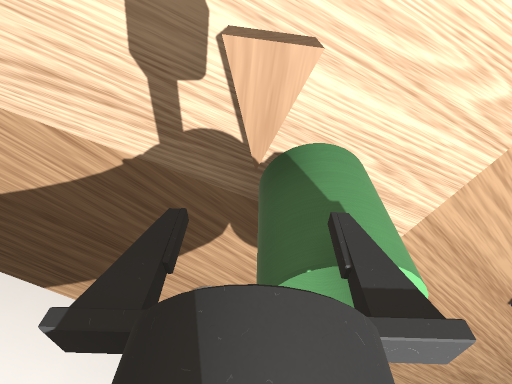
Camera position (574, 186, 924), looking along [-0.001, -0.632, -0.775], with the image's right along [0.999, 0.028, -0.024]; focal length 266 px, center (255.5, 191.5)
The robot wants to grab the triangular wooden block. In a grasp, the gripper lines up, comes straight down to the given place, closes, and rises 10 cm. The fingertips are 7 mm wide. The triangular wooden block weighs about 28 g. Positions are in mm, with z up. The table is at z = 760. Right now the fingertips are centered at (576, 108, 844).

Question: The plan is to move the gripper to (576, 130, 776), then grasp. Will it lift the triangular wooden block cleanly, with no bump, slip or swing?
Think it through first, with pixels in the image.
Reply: Open fingertips: (210, 102) and (314, 104)
Their height above the table: 16 mm
Way in: clear.
The fingers overlap it by 12 mm from their tips.
Width at the pads: 27 mm
Once gripped, the pads press on it about 20° from head-on.
Weight: about 28 g
Center of mass: (266, 85), 9 mm horizontally from the middle of where it's gripped
The pads can hold that.
Answer: Yes

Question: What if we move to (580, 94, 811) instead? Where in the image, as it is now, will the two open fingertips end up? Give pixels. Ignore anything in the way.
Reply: (212, 188) and (320, 191)

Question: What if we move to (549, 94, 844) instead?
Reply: (132, 233) and (263, 236)

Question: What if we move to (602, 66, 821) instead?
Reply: (251, 239) and (352, 241)

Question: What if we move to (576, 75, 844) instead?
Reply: (196, 261) and (315, 264)

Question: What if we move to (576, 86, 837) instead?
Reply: (197, 235) and (317, 239)

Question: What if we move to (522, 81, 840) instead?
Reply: (89, 242) and (208, 245)

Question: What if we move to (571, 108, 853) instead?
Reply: (172, 228) and (322, 232)
